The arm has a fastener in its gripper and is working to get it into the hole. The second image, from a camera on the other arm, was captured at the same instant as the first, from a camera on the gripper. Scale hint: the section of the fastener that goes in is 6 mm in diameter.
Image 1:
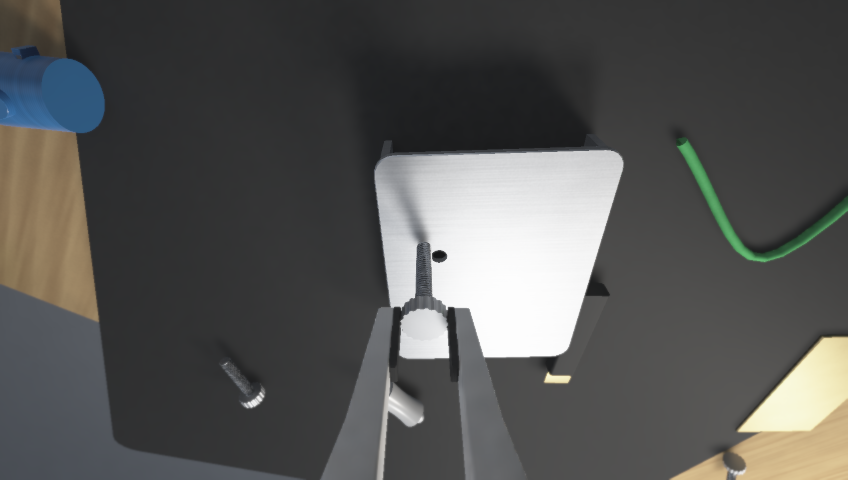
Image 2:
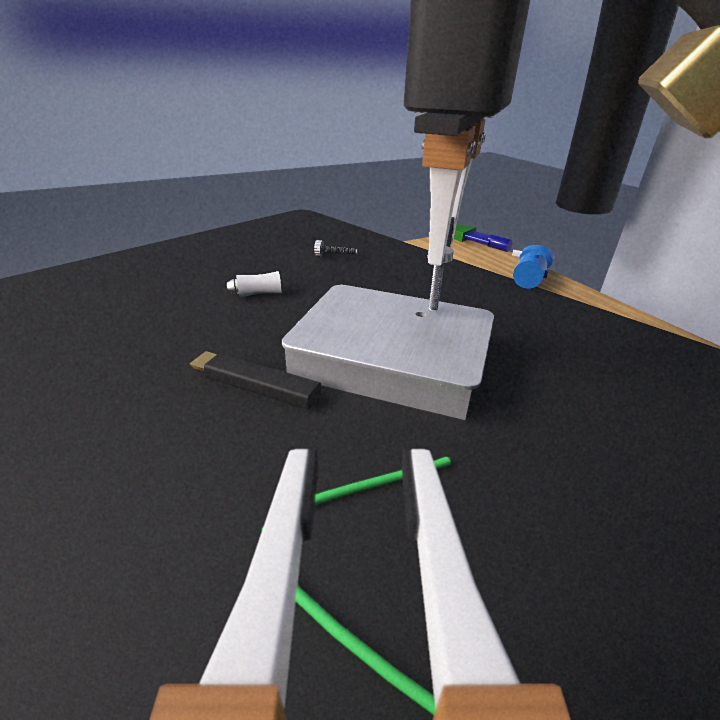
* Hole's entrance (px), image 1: (439, 256)
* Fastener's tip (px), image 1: (424, 247)
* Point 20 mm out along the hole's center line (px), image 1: (441, 292)
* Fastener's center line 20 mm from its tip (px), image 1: (424, 283)
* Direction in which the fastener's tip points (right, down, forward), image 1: [0.00, -0.58, 0.82]
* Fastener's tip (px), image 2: (433, 308)
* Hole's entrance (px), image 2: (420, 314)
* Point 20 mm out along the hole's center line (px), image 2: (424, 284)
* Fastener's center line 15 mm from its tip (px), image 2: (436, 286)
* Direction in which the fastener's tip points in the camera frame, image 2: [-0.03, 0.82, 0.57]
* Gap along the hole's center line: 2.1 mm
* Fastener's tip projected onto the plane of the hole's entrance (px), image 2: (432, 311)
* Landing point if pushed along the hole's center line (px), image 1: (424, 244)
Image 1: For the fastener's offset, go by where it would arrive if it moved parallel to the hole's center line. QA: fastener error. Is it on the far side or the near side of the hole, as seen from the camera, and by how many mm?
Near side, 6.4 mm
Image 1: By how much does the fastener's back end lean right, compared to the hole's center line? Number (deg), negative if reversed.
0.0
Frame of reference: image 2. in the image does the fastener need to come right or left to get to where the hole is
left
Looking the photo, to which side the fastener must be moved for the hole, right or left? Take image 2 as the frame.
Left
